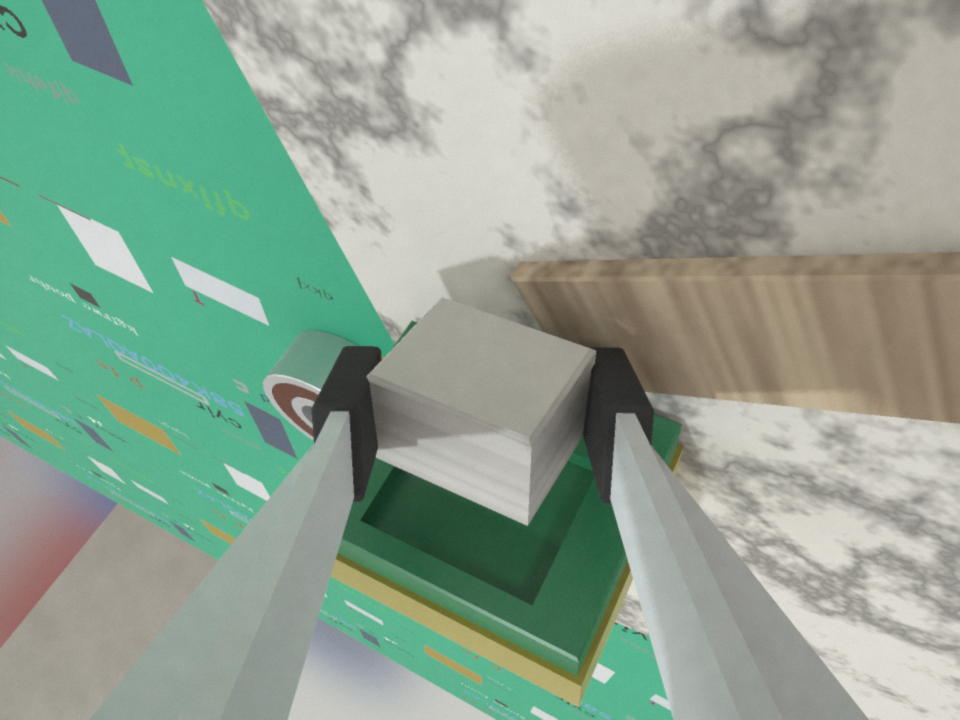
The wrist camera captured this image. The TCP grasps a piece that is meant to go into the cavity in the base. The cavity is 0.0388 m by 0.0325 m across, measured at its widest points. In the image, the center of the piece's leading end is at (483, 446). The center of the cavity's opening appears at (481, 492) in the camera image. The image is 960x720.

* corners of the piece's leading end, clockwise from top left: (447, 382), (580, 434), (525, 522), (383, 459)
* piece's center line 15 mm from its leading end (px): (482, 391)
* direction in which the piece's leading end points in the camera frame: [0.01, 0.73, 0.68]
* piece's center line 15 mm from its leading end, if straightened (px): (476, 406)
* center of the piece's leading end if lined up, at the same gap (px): (474, 459)
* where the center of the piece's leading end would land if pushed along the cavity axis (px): (488, 480)

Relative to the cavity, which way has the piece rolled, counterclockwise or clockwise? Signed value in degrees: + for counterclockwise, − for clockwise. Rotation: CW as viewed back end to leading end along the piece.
-1

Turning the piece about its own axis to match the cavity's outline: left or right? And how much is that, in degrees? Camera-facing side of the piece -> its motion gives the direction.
1 degree right

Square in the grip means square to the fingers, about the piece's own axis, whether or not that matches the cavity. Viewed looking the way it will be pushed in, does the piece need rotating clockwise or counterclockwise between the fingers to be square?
counterclockwise

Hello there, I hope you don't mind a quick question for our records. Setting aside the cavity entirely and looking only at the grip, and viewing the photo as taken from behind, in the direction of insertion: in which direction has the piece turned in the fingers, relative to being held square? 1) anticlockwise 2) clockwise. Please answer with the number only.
2

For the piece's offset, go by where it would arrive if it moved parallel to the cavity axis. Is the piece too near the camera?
No

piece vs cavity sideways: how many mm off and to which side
2.0 mm, right

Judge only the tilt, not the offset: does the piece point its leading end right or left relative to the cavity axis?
left

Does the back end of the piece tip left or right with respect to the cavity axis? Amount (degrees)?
6 degrees right

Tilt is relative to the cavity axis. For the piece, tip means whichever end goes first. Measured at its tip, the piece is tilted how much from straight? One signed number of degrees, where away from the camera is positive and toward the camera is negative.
-12°

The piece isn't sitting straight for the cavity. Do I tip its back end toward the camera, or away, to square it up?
Toward

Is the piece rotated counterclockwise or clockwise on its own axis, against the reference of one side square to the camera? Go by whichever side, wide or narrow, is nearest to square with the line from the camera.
clockwise
